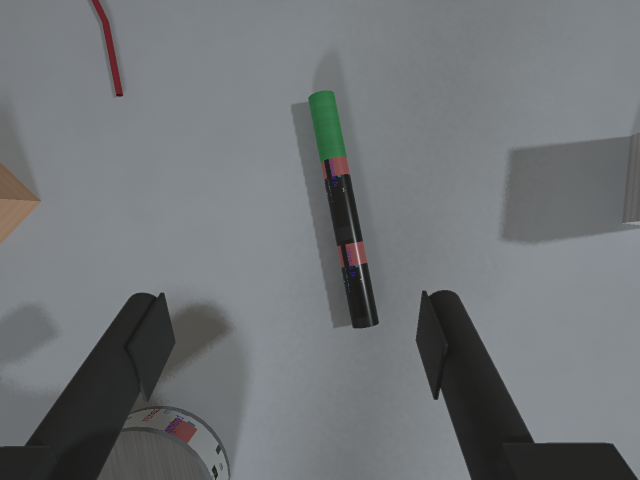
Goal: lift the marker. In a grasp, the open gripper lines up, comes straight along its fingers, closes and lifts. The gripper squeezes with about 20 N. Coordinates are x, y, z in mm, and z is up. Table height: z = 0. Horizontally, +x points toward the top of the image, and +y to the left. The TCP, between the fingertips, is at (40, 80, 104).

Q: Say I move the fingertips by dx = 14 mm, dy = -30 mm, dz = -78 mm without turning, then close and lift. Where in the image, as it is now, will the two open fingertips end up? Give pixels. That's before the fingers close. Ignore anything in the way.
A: (278, 270) and (438, 269)

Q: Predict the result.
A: The fingers miss it, and close on air.
